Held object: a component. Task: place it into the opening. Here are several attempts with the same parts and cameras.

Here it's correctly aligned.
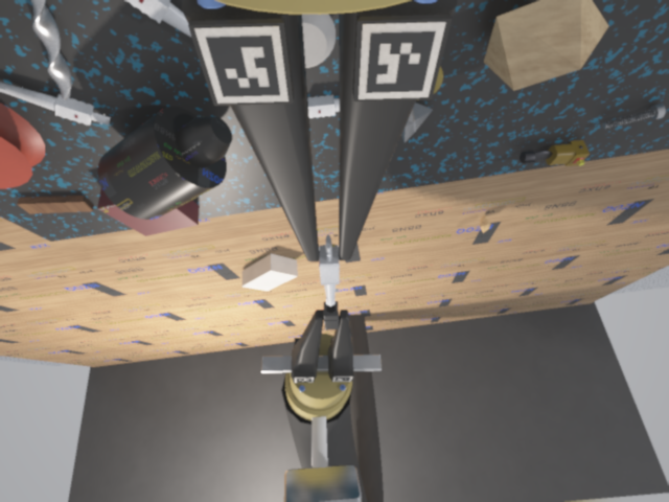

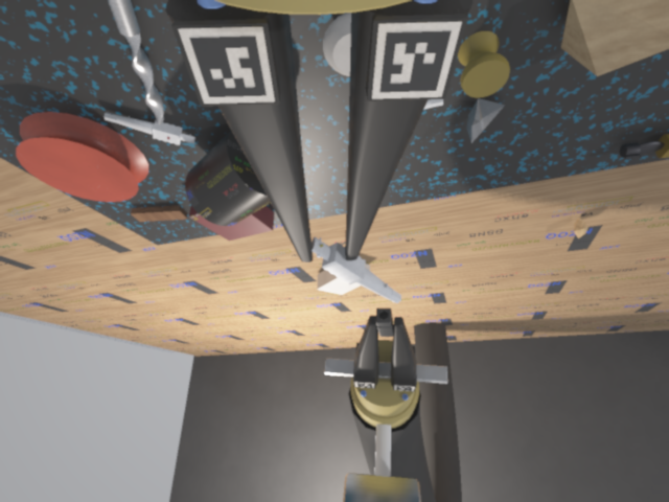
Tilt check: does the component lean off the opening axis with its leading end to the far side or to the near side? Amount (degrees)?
near side, 7.6°

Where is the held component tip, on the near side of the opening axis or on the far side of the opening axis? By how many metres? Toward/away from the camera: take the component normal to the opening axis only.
near side, 0.002 m

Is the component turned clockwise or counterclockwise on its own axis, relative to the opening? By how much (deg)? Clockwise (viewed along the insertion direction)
clockwise, 0.3°

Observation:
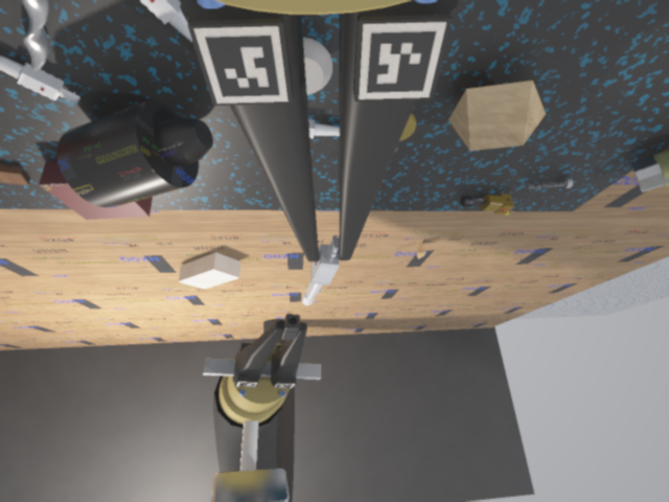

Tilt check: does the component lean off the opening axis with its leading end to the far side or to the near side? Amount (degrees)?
near side, 0.7°

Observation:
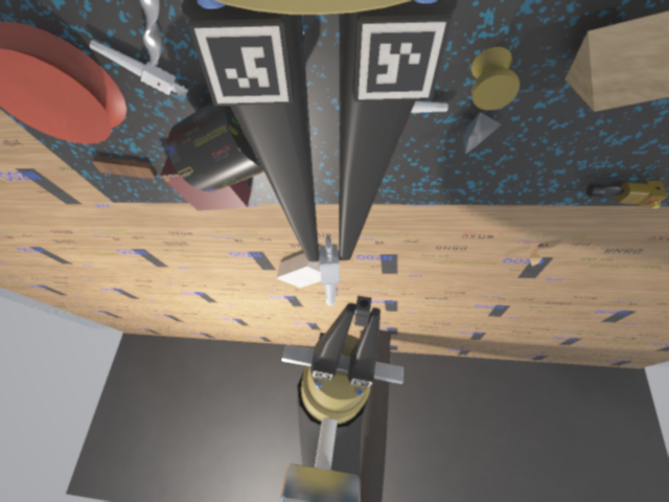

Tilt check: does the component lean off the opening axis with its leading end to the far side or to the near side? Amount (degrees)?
far side, 2.3°

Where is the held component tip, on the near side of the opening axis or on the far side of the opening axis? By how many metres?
near side, 0.003 m

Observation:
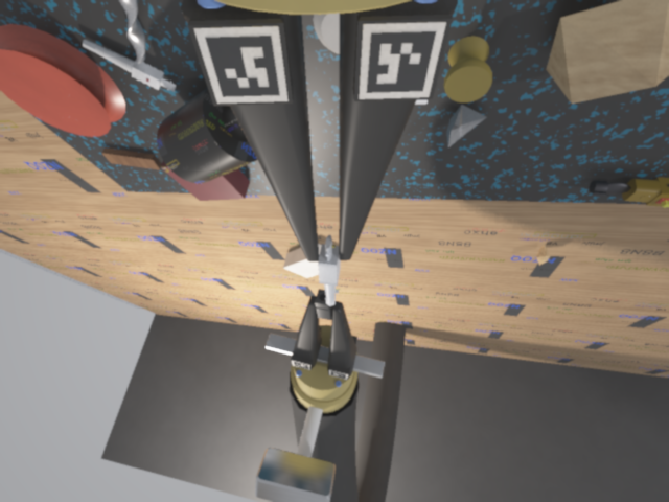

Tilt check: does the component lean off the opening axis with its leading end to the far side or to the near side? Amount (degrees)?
far side, 1.3°

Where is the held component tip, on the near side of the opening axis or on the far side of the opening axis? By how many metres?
near side, 0.006 m

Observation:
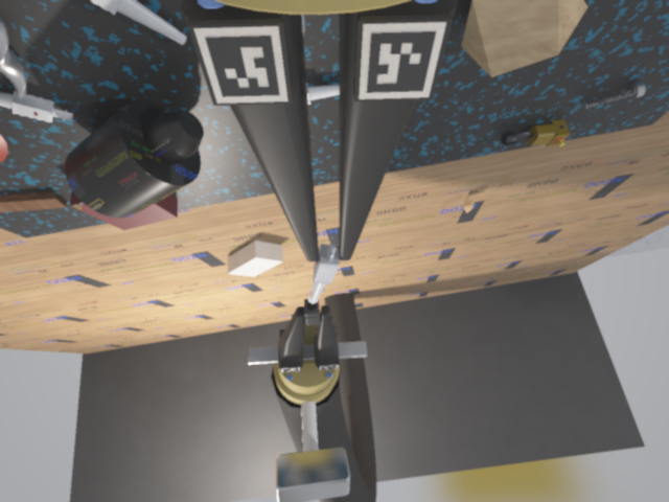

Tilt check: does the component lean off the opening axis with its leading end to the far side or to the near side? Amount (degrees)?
near side, 0.8°

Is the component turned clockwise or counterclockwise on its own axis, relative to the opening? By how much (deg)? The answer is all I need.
clockwise, 5.5°

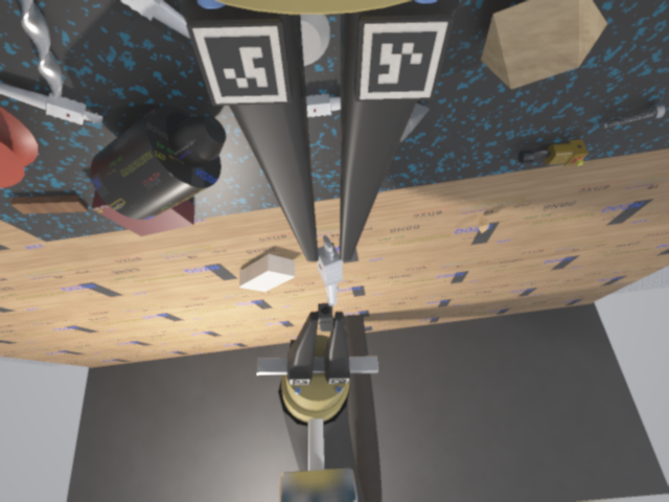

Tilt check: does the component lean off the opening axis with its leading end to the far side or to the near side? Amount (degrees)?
near side, 0.2°

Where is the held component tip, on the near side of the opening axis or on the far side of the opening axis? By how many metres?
far side, 0.002 m

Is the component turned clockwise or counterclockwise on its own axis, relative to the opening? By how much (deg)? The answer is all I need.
counterclockwise, 21.3°

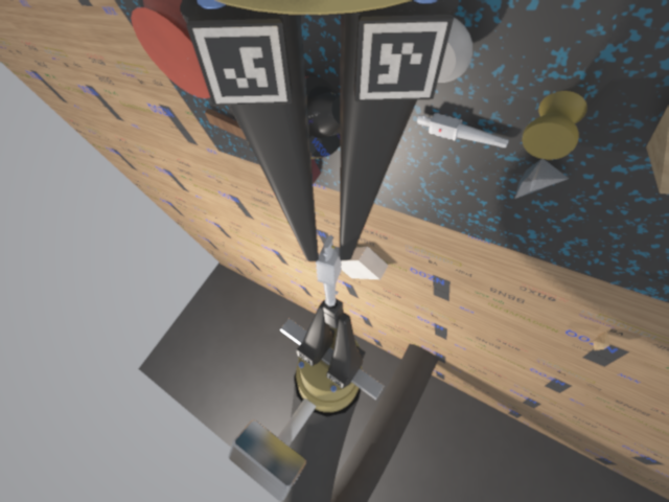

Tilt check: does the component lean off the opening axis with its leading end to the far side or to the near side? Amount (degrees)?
far side, 1.6°

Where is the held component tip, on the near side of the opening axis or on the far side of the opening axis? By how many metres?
near side, 0.004 m
